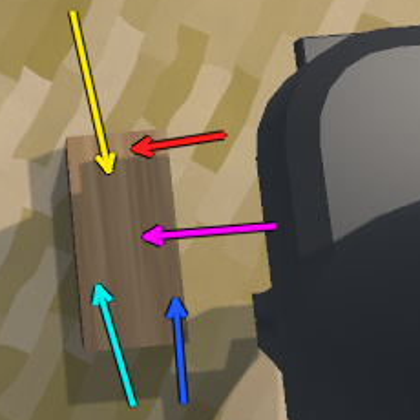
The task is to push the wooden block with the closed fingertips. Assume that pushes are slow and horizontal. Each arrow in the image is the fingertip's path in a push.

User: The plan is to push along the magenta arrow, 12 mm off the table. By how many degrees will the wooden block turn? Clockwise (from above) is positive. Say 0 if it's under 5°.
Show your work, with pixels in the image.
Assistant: The push goes from (273, 226) to (145, 236).
In the image, it goes mostly left.
The center of mass is at (122, 238).
The push's line passes through the center of mass.
Pushing left, through the center of mass, slides it with almost no turn.
Answer: 0
